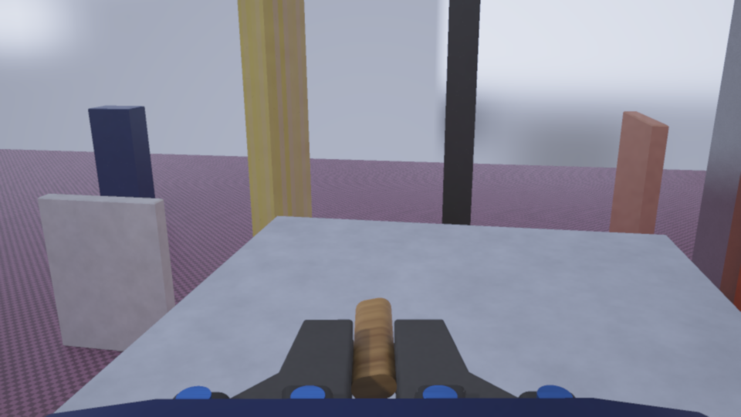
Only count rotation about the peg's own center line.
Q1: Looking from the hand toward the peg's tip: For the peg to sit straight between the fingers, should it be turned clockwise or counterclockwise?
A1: clockwise
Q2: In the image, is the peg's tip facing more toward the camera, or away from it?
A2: away
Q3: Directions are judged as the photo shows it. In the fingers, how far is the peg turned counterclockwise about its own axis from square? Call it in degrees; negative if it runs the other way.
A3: 11
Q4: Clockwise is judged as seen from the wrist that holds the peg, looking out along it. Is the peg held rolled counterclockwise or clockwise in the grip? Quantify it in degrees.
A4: counterclockwise, 11°
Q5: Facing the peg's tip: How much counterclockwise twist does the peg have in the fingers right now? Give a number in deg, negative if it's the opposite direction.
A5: -11
